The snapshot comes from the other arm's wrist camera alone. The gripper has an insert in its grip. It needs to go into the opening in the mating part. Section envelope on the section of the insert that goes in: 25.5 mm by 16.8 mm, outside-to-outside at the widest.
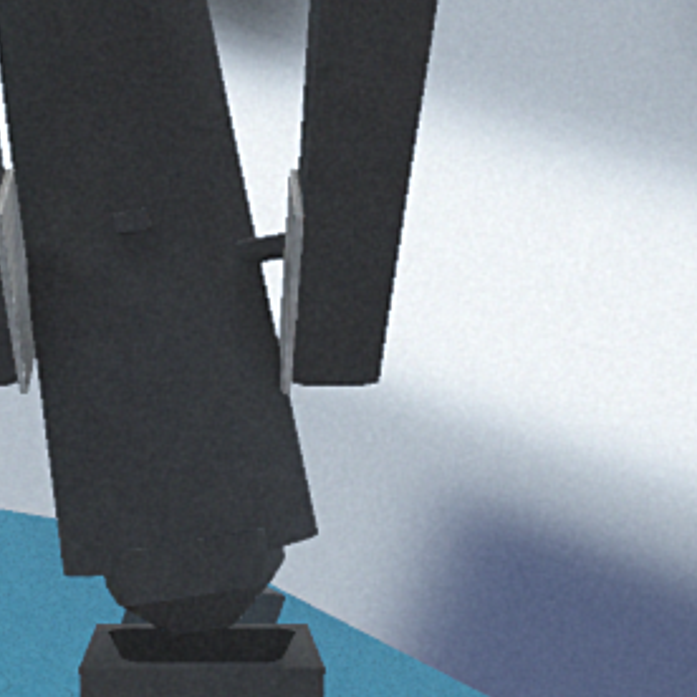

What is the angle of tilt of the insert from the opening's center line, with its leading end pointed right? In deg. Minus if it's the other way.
9
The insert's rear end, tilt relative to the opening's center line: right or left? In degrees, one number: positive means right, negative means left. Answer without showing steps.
-9
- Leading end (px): (202, 623)
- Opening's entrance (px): (202, 644)
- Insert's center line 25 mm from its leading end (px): (171, 439)
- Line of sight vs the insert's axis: 75°
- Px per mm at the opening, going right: 7.4
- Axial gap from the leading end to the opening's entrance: 2.8 mm
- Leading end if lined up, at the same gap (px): (202, 624)
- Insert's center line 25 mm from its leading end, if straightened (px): (202, 437)
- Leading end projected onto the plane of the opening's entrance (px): (202, 643)
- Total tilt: 9°
